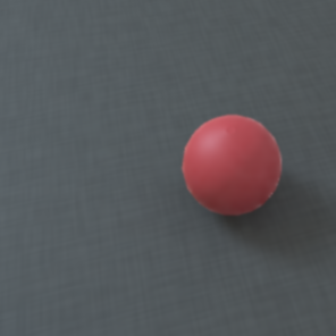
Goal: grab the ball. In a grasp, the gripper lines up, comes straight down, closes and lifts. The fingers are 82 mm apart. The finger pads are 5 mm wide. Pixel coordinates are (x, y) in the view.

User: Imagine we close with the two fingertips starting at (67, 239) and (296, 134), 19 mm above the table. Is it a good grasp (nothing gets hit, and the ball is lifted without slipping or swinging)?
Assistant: Yes.
